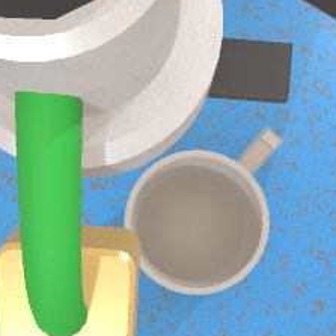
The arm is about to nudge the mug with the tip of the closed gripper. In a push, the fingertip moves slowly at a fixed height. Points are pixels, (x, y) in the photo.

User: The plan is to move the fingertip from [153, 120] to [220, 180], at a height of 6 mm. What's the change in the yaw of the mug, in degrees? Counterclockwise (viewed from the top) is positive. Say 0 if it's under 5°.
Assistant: -28
